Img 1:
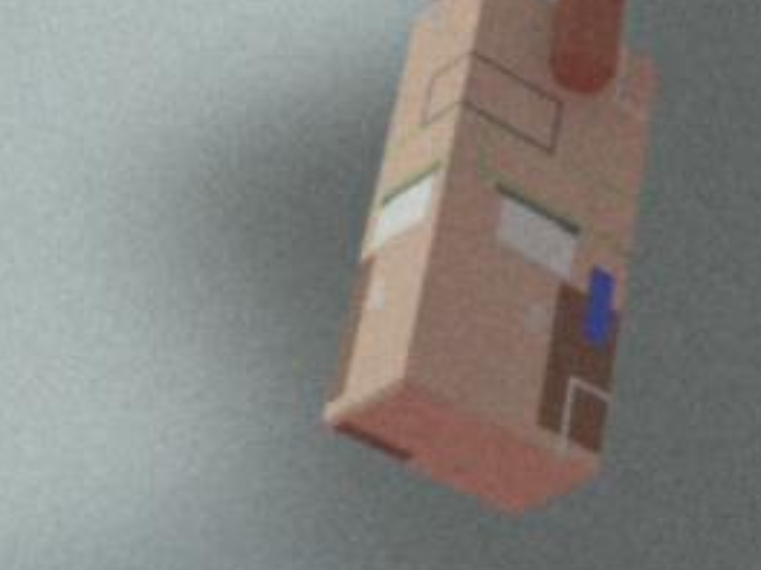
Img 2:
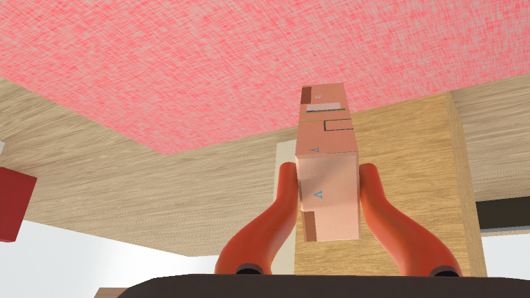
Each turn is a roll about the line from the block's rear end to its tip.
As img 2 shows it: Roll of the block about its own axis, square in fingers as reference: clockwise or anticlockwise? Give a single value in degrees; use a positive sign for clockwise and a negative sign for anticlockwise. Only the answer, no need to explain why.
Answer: -6.0
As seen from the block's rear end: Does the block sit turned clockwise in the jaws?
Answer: no
